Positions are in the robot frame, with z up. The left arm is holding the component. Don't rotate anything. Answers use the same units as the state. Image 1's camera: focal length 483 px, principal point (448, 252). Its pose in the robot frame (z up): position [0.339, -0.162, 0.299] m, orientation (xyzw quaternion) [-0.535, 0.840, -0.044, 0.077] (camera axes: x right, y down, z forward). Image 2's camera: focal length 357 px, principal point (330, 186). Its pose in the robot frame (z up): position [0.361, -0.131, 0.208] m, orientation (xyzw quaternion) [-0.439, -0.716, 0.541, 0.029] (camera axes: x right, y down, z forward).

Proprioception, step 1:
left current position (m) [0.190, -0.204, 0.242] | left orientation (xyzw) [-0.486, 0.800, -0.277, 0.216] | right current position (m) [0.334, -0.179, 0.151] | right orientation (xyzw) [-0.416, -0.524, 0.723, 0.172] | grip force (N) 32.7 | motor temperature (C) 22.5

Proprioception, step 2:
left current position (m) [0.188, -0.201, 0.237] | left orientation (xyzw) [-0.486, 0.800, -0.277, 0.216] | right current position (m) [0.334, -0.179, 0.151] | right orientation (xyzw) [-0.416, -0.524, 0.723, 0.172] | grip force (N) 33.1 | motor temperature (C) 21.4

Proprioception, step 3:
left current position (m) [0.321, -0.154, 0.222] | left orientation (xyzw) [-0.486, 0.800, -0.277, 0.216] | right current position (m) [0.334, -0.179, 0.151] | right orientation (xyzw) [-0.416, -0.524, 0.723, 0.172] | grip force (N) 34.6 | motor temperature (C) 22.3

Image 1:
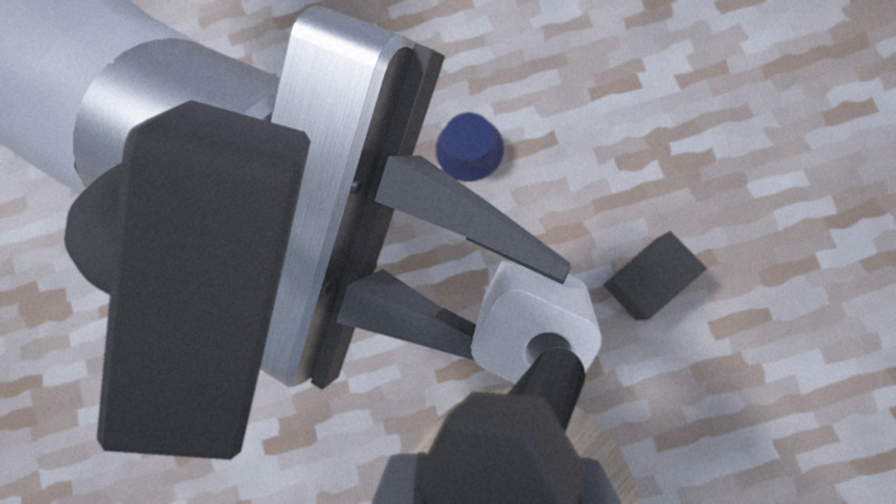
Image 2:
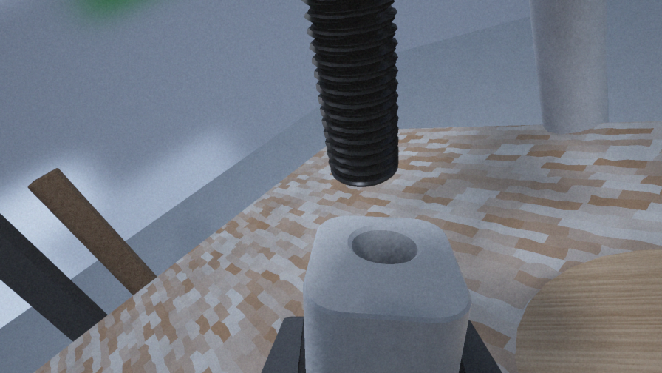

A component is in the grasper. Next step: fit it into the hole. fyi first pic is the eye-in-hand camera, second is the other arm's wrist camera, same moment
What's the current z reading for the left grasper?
0.222 m

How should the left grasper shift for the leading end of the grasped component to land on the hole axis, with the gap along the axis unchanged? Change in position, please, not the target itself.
[-0.002, 0.003, -0.002]

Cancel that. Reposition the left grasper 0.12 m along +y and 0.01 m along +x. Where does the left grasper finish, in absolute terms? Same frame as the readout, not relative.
[0.331, -0.034, 0.222]
